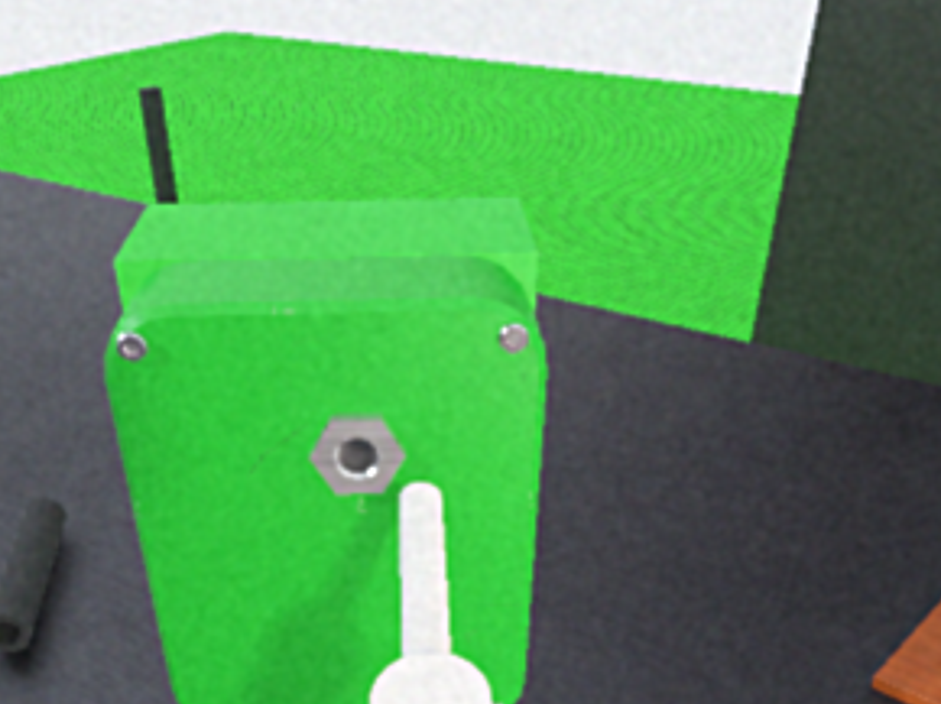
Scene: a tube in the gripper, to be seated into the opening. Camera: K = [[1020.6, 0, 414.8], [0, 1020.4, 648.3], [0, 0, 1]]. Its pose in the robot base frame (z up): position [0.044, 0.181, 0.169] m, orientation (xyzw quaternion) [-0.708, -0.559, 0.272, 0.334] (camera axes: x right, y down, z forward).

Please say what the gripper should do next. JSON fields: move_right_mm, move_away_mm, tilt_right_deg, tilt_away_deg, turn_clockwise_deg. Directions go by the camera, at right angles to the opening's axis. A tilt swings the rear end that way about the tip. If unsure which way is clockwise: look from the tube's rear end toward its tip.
{"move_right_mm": -9.5, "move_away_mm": -0.1, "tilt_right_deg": 0, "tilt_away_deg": -12, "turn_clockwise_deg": 0}
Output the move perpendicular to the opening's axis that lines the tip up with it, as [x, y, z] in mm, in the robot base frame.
[-1.9, -9.3, 0.3]
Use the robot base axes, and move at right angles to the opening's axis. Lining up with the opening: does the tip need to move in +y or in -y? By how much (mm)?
-y, 9.3 mm
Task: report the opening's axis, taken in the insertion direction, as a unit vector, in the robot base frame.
[-0.98, 0.20, 0.00]
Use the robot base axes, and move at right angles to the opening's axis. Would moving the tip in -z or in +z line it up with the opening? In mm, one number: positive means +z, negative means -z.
+0.3
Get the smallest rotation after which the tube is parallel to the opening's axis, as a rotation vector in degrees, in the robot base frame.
[-2, -11, 0]
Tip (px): (420, 498)
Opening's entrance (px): (357, 457)
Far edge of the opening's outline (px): (358, 475)
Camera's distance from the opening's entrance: 16.3 cm
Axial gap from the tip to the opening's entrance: 12.5 mm
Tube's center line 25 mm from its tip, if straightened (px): (425, 598)
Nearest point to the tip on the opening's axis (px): (355, 498)
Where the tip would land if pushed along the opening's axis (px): (417, 457)
